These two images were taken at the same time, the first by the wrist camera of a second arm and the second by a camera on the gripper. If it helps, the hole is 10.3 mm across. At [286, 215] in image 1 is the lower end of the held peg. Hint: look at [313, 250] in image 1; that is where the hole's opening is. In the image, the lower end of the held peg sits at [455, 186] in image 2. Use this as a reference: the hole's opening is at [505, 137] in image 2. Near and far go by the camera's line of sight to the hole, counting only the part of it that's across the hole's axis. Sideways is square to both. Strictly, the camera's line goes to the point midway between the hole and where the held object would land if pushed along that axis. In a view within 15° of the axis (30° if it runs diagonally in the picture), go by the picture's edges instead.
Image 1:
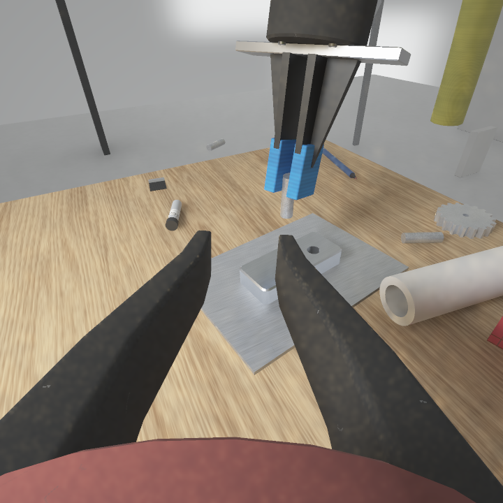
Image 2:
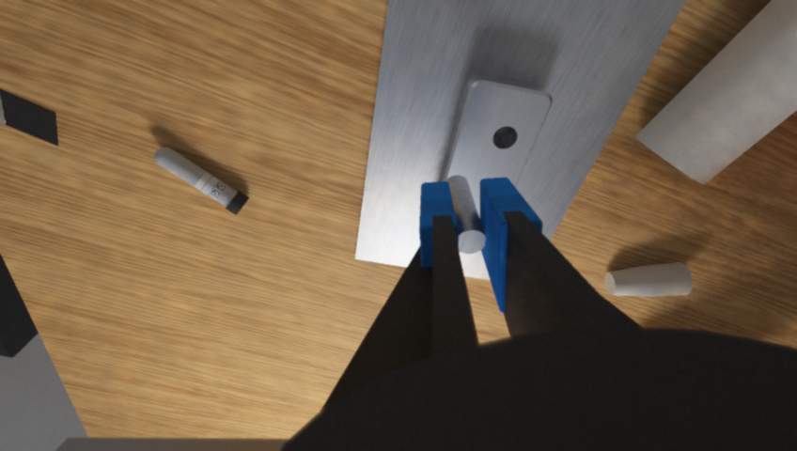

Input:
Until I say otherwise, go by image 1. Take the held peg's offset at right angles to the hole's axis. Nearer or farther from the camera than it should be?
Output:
farther
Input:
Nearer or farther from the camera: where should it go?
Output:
nearer
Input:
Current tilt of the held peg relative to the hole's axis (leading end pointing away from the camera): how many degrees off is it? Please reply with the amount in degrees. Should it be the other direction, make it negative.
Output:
3
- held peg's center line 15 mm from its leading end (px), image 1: [287, 198]
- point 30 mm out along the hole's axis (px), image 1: [317, 217]
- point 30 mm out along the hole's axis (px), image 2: [521, 171]
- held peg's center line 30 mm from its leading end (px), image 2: [468, 236]
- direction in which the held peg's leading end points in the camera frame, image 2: [-0.01, -0.62, 0.79]
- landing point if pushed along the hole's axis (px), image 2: [450, 154]
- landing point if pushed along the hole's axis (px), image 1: [285, 243]
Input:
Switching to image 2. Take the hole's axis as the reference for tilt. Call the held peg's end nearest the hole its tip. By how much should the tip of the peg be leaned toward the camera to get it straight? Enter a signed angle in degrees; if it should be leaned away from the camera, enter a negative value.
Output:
-2°
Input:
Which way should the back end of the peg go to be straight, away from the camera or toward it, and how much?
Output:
Toward the camera, 2 degrees.
